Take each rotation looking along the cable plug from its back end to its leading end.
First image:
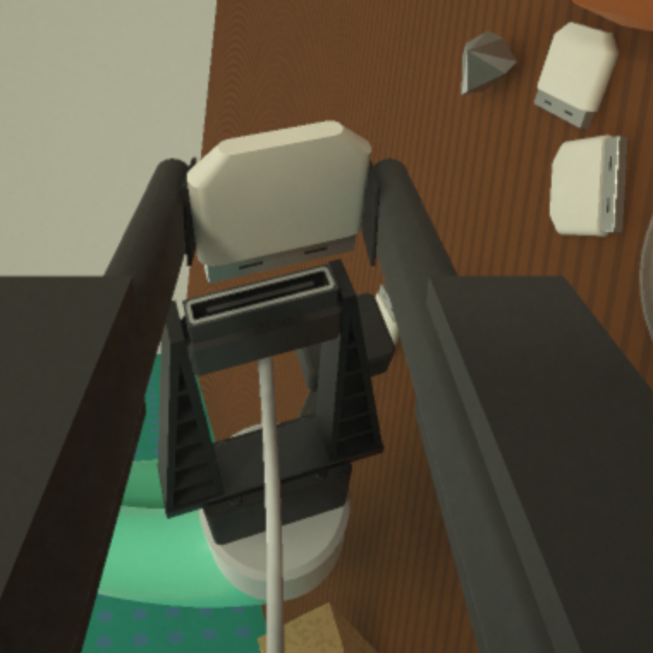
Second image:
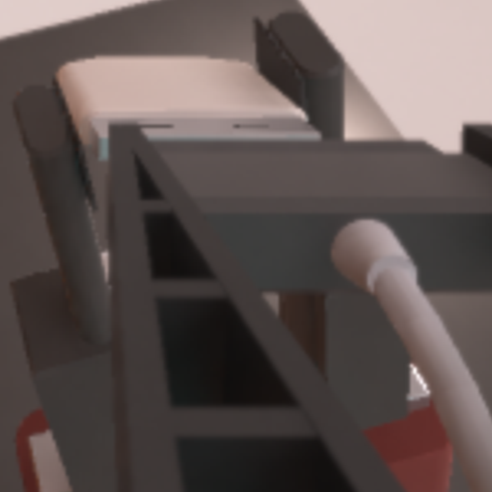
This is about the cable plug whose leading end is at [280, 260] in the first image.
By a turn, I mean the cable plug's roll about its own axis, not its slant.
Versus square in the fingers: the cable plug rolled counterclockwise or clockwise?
Counterclockwise
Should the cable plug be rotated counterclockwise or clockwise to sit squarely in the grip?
Clockwise
